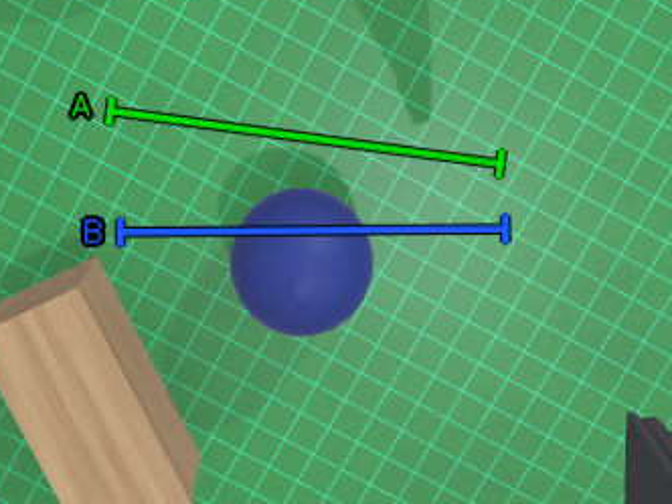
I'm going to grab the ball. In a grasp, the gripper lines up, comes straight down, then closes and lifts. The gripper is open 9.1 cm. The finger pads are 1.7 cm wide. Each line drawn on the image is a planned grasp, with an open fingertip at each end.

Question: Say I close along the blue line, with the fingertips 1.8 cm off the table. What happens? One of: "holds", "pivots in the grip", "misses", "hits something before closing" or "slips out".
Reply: holds
